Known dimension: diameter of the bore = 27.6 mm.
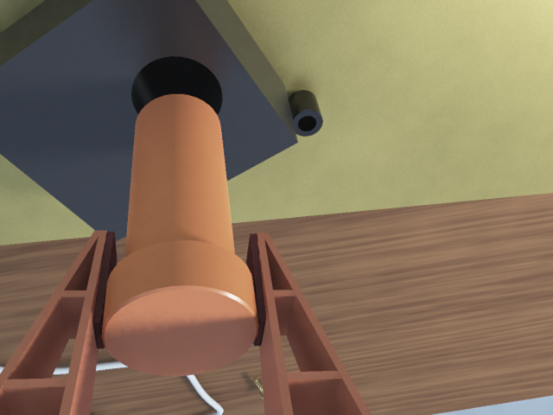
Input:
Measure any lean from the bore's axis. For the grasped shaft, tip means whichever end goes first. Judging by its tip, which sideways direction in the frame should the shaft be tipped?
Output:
Right
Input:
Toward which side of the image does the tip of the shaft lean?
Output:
Left
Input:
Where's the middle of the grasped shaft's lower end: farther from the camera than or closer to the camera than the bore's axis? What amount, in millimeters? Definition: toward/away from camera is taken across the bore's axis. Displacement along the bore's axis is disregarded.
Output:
5 mm farther
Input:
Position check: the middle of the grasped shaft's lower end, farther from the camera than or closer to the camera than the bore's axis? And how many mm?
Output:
5 mm farther
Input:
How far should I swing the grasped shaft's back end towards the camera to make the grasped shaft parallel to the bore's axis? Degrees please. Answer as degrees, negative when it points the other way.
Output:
0.7
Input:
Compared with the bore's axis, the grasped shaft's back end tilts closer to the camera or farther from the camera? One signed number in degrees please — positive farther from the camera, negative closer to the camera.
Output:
0.7
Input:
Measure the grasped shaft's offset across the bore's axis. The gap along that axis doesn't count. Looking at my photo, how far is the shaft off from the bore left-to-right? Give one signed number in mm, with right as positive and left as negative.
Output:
+1 mm
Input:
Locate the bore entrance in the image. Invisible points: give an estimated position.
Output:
(177, 97)
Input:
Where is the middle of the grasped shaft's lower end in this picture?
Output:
(178, 126)
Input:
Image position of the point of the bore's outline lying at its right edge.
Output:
(222, 101)
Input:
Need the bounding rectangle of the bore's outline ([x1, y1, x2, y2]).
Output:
[131, 56, 222, 134]
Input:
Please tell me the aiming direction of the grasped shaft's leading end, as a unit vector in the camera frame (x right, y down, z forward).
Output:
[-0.14, -0.68, 0.72]
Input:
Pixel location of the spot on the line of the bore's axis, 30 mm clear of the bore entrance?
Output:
(174, 156)
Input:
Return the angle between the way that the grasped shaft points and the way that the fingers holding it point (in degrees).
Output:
2.0
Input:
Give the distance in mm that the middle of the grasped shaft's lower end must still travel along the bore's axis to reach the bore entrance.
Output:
8 mm
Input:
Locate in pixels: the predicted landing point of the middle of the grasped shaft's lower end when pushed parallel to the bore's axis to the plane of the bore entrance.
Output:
(179, 112)
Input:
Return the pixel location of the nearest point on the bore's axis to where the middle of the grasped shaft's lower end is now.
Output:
(176, 111)
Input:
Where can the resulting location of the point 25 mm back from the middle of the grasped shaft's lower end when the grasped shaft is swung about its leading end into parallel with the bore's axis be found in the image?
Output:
(176, 179)
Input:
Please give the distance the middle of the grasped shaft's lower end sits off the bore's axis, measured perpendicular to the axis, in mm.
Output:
5
